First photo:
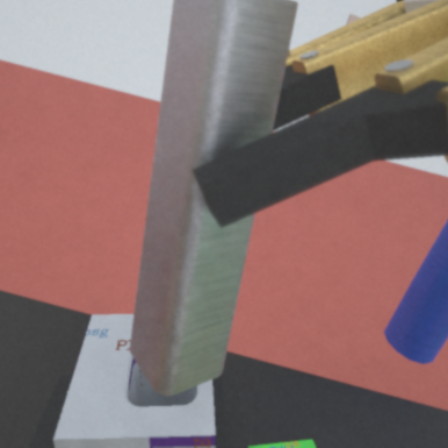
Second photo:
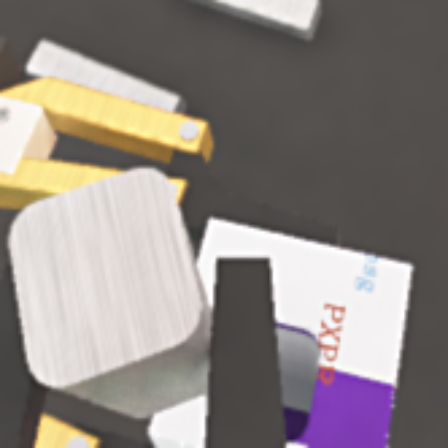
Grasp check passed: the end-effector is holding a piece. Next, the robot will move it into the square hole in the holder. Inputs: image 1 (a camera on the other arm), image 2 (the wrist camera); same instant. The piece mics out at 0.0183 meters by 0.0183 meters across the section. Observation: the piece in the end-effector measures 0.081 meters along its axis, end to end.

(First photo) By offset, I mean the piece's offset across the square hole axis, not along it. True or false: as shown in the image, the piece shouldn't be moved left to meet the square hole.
False
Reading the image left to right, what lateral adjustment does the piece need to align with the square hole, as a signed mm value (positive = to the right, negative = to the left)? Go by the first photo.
-3 mm
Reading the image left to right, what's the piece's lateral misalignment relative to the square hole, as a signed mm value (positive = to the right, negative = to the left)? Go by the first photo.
+3 mm
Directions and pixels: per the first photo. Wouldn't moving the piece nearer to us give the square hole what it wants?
No
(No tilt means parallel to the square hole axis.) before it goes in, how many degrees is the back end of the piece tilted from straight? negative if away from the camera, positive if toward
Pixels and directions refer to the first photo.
-5.2°
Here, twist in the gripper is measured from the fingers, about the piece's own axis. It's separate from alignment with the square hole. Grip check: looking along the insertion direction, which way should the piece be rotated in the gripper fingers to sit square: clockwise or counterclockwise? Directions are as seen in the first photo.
Clockwise
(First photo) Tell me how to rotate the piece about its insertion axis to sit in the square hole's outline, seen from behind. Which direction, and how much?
Clockwise, 31.8 degrees
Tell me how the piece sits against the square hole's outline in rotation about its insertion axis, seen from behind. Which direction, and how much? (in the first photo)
Counterclockwise, 31.8 degrees
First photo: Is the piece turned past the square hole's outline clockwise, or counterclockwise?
counterclockwise
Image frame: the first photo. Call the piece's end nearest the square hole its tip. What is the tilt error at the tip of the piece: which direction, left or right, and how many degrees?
Left, 9.5°
